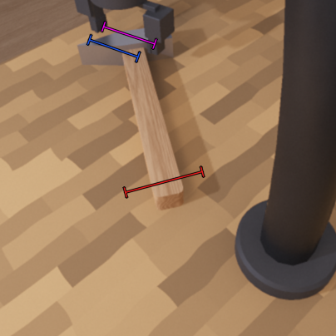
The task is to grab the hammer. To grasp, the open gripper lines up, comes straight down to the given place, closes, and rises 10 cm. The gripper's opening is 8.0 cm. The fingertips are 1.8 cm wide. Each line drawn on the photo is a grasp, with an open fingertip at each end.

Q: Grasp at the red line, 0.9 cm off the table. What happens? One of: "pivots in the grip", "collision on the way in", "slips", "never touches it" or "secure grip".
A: pivots in the grip
